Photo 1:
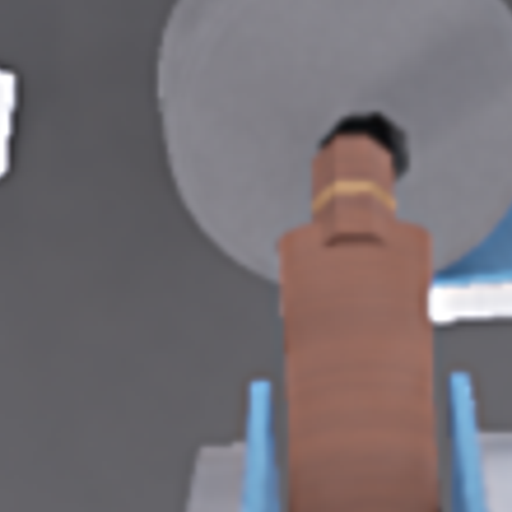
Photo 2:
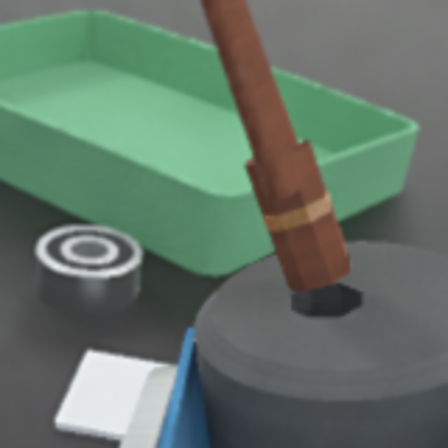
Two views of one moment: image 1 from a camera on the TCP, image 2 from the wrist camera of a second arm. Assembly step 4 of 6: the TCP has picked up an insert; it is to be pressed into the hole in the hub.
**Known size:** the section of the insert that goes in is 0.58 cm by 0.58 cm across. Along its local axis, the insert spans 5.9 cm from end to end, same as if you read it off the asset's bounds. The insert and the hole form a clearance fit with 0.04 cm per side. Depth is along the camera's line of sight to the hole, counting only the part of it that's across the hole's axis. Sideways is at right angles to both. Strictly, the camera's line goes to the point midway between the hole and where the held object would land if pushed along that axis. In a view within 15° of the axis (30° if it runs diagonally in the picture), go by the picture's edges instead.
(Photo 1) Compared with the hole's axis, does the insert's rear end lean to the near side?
No
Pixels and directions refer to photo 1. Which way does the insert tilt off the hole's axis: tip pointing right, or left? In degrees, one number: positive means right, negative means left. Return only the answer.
+13.3
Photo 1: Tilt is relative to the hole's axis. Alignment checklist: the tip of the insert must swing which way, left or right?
left
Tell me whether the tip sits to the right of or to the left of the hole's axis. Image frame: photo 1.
Left
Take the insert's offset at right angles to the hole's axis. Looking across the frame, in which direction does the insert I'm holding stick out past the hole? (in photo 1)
To the left.
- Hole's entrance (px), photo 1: (364, 155)
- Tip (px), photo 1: (352, 167)
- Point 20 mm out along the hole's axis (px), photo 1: (412, 246)
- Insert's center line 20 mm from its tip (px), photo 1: (358, 340)
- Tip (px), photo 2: (321, 277)
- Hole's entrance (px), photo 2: (325, 300)
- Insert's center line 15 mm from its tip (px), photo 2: (265, 121)
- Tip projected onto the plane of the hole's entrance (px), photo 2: (322, 294)
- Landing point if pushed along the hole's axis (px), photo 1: (348, 161)
